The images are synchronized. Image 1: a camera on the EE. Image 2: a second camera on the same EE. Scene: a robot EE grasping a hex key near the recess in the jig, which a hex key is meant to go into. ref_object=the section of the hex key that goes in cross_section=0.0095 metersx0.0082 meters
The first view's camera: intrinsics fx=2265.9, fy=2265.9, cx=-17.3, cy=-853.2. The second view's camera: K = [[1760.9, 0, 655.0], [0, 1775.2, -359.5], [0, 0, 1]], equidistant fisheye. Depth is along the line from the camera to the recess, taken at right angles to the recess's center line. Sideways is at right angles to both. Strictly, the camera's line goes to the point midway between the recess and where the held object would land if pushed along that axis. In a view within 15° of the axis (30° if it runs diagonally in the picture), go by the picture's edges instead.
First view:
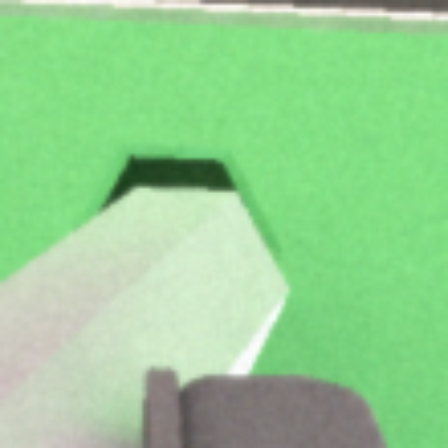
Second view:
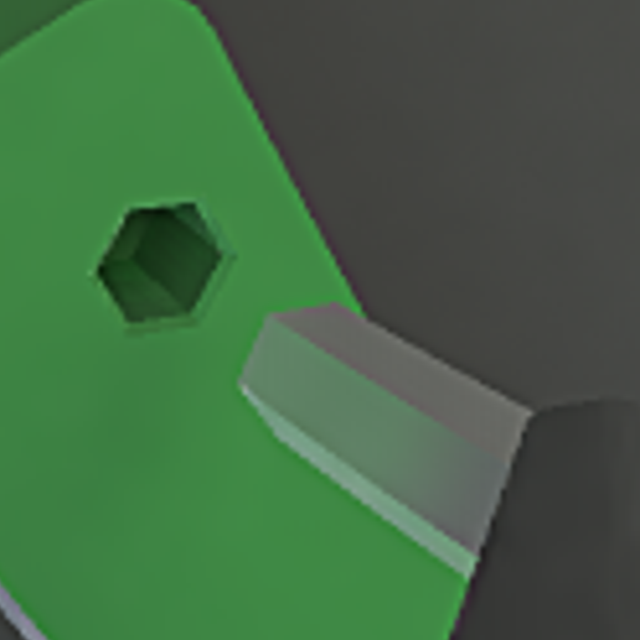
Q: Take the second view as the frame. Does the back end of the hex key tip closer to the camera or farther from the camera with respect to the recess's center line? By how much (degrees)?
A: Closer, 10°
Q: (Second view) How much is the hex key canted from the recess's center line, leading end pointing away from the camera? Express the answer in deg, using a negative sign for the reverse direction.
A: 10
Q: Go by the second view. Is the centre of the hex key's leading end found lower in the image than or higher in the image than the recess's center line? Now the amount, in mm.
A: Higher, 1 mm
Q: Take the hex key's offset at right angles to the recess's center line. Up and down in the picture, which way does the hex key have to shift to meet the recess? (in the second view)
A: Down
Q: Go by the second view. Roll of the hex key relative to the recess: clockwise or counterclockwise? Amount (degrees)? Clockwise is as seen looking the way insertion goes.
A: Counterclockwise, 2°
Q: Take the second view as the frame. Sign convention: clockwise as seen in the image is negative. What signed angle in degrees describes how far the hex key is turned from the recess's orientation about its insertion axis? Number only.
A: 2
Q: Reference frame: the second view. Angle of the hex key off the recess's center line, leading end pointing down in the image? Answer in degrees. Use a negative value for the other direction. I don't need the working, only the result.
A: 3
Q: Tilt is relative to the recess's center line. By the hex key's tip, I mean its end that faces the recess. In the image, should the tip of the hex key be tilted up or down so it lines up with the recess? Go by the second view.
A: up
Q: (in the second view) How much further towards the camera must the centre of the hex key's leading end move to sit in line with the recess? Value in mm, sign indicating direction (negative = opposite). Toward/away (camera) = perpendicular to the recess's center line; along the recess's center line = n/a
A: 1
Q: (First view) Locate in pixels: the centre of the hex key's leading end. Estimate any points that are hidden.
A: (190, 283)
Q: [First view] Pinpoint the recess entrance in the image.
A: (175, 246)
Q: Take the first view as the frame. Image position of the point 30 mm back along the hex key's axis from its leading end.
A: (46, 430)
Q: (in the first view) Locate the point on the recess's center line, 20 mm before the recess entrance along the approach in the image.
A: (175, 319)
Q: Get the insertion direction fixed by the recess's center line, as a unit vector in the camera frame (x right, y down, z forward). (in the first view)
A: [0.08, 0.30, 0.95]
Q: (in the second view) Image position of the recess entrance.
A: (164, 266)
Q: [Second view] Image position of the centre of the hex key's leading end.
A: (302, 367)
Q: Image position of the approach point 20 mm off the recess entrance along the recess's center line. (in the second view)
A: (305, 387)
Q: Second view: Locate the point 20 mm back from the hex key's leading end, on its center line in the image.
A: (461, 470)
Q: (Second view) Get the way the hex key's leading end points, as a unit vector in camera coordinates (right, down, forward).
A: [-0.59, 0.07, 0.81]
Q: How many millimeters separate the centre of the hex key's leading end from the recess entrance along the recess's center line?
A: 17 mm
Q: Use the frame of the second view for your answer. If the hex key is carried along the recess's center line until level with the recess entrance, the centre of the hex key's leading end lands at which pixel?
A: (181, 265)
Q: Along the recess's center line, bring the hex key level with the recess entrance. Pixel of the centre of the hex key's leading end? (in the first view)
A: (188, 225)
